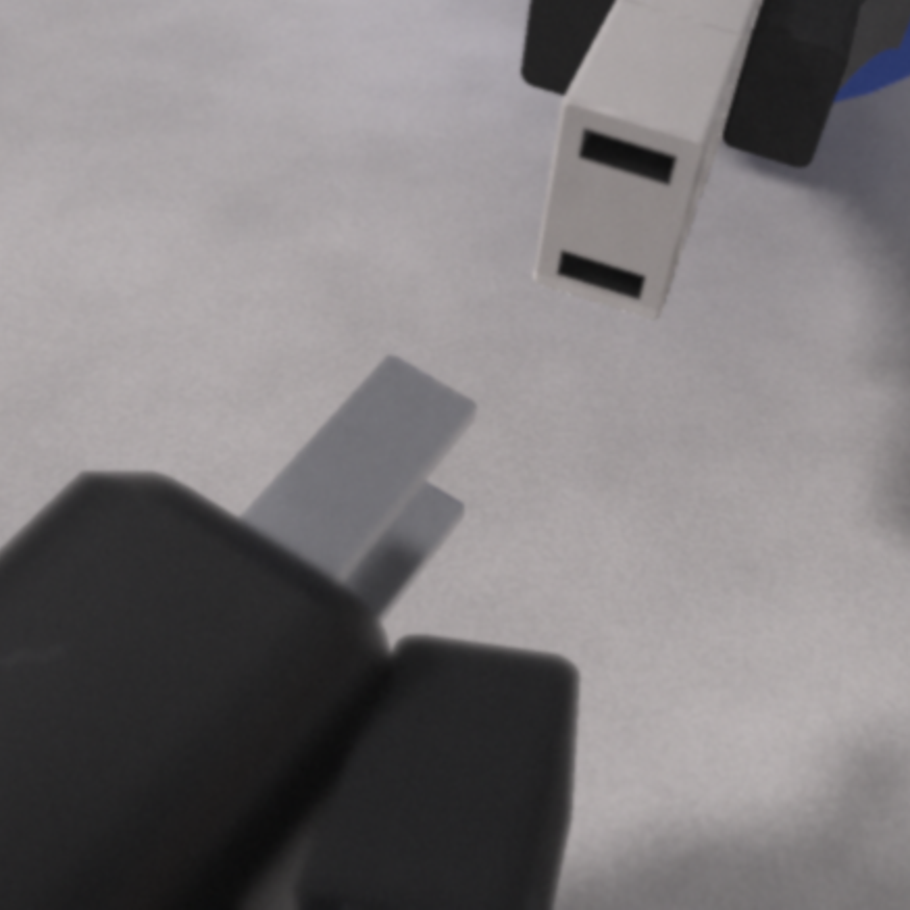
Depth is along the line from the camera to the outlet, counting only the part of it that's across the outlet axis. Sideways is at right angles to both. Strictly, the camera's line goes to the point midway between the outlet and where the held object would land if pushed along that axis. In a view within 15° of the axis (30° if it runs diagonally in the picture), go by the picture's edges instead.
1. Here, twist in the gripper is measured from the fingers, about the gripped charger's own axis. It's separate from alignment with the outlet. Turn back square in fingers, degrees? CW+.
-10°
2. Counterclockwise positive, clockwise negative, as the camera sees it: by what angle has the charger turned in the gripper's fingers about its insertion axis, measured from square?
-10°
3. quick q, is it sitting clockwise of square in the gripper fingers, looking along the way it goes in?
yes
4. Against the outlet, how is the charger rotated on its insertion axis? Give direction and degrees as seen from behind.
Clockwise 2°
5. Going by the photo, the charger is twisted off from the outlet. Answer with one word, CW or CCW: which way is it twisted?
CW
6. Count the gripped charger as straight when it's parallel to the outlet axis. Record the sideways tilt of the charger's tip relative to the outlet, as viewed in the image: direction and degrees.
Right, 12°
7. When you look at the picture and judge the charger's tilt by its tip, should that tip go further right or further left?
The tip should go further left.
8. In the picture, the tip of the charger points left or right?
right
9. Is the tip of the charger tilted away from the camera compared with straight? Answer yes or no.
no
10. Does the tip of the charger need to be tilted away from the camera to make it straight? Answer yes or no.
yes
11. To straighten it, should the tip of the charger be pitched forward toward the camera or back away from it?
The tip should be pitched back away from the camera.
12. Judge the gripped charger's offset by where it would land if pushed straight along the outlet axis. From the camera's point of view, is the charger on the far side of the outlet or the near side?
The near side
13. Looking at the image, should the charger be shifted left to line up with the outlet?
No
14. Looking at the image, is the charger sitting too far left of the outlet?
Yes
